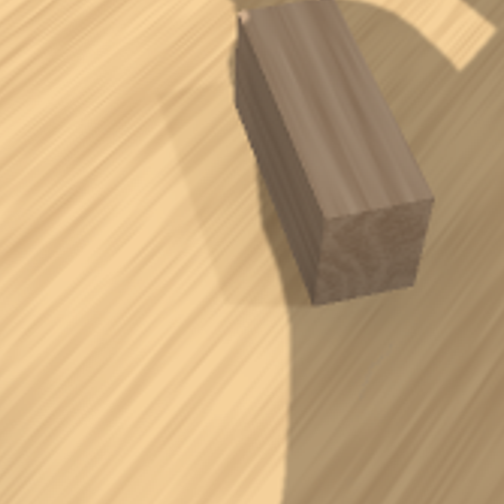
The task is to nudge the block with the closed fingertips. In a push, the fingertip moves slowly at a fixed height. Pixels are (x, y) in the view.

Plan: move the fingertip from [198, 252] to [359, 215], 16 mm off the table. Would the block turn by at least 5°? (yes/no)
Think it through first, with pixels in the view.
In the view, it goes mostly right.
The center of mass is at [323, 144]. Projected to the push's height, it's at [322, 153].
The push's line passes below the center of mass.
Pushing right, below the center of mass, turns it counterclockwise.
Answer: yes
